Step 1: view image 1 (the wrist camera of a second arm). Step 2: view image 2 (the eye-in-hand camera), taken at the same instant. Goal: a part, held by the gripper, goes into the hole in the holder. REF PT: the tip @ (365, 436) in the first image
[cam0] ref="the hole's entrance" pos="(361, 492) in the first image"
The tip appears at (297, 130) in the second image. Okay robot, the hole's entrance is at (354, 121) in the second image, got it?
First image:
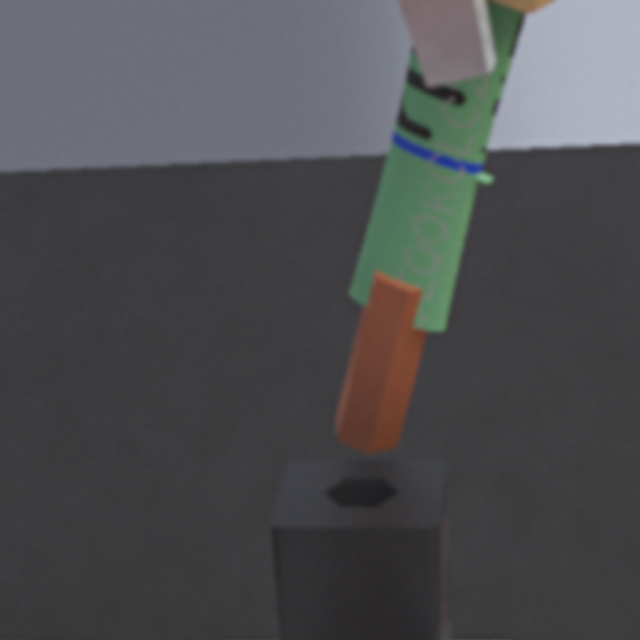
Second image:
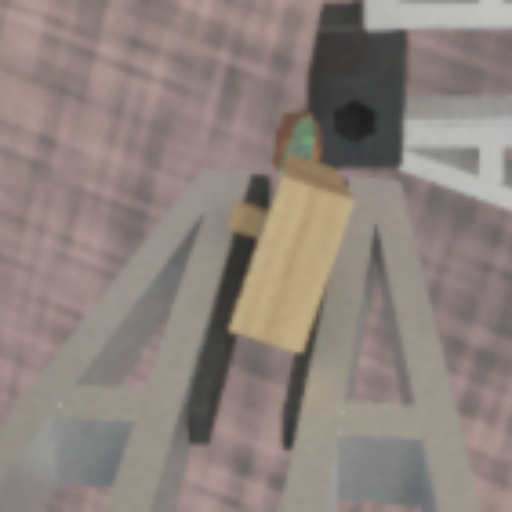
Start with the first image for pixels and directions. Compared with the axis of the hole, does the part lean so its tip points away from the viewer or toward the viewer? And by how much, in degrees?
Away, 7 deg
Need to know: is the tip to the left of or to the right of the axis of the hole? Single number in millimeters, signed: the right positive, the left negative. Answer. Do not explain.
0.5
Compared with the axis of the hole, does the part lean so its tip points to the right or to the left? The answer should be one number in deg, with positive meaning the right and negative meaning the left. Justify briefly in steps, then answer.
Tip at (365, 436)
20 mm back along its center line: (425, 198)
If it were straight, that would be at (354, 181)
The difference has a component of 69.1 px to the right
At about 14.18 px/mm, that's 69.1 / 14.18 = 4.9 mm
Its rear end leans asin(4.9 / 20) = 14° that way, so its tip points to the left
=> -14
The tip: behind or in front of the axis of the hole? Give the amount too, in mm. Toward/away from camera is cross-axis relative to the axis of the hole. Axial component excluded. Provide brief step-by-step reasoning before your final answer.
The first image: tip at (365, 436), hole at (361, 492)
The second image: tip at (297, 130), hole at (354, 121)
Let g be the gap along the axis, d the offset away from the first image's camera, and s the offset to the right in the first image
s ≈ 0.5 mm
In the first image it looks 4.2 mm out along the axis: 0.9 g + 0.44 d = 4.2
In the second image it looks -6.4 mm across the axis (right is positive): -0.97 d - 0.23 s = -6.4
Solving: g = 1.5 mm, d = 6.5 mm
=> Behind, 6.5 mm
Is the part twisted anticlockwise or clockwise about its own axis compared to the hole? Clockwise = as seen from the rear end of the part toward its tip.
Clockwise
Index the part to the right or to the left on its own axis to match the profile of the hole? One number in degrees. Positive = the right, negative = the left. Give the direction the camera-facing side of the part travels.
20
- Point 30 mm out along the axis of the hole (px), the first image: (343, 86)
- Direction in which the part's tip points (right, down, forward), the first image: [-0.25, 0.85, 0.46]
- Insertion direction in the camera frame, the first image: [0.00, 0.92, 0.40]
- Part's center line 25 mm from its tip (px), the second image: (295, 182)
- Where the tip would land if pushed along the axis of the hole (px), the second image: (299, 124)
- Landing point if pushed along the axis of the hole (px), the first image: (365, 454)
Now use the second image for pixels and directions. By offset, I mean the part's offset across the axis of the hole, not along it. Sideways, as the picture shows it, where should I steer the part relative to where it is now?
Further right
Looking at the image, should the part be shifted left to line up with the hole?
No
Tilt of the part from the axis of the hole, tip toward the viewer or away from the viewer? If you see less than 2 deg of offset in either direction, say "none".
Away
